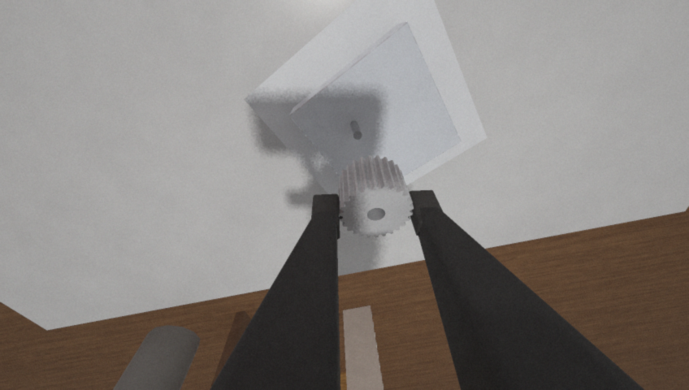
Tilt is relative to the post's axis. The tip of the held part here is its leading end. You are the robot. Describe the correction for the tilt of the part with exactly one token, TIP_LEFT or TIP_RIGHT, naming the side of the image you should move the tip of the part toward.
TIP_LEFT

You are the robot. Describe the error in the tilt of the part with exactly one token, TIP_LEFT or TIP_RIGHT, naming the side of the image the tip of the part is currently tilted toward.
TIP_RIGHT

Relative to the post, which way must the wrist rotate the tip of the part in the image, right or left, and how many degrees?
Left, 4 degrees

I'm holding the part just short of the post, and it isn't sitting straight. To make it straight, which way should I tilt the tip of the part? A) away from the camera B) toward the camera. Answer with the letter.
A

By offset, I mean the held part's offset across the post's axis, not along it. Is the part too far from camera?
Yes
